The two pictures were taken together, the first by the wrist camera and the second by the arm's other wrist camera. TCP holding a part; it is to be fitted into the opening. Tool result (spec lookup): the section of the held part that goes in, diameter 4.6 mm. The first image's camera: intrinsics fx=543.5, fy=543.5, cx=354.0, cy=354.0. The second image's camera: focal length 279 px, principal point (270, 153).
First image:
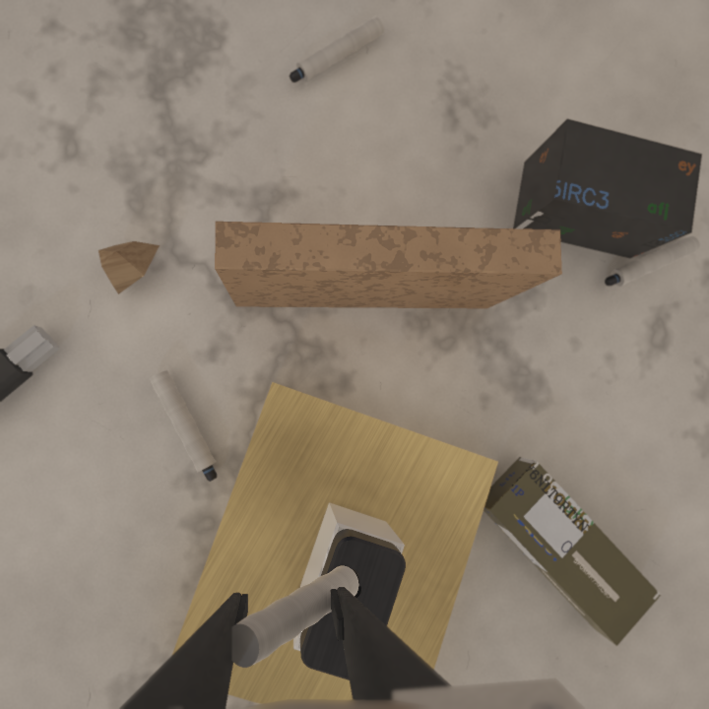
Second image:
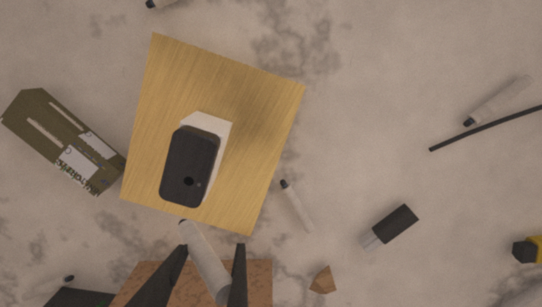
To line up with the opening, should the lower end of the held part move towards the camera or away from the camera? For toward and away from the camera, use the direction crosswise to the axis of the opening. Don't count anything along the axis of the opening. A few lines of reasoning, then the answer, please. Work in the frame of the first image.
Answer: The first image: tip at (353, 576), opening at (352, 590)
The second image: tip at (182, 222), opening at (188, 181)
Let g be the gap along the axis, d the offset away from the first image's camera, and s the offset to the right in the first image
s ≈ 1.6 mm
In the first image it looks -3.2 mm out along the axis: 0.34 g + 0.94 d - 0.01 s = -3.2
In the second image it looks 16.7 mm out along the axis: 0.47 g - 0.49 d + 0.74 s = 16.7
Solving: g = 21.4 mm, d = -11.1 mm
Answer: Away
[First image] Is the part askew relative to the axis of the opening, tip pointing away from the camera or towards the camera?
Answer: Away
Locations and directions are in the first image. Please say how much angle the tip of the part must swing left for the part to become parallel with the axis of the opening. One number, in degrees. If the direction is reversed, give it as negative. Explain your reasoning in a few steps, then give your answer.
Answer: Tip at (353, 576)
30 mm back along its center line: (295, 612)
If it were straight, that would be at (370, 621)
The difference has a component of 69.0 px left
At about 4.65 px/mm, that's 69.0 / 4.65 = 14.8 mm
Its rear end leans asin(14.8 / 30) = 30° that way, so its tip points right
Answer: 30
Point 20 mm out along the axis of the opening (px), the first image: (361, 615)
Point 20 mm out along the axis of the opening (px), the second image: (176, 198)
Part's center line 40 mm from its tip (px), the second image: (215, 276)
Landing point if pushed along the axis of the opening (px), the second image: (194, 200)
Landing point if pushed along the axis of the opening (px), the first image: (345, 554)
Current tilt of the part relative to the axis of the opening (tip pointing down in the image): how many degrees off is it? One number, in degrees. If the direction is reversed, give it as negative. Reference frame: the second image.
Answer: -1
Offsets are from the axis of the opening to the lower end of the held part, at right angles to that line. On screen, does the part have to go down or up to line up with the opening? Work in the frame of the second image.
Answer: Up
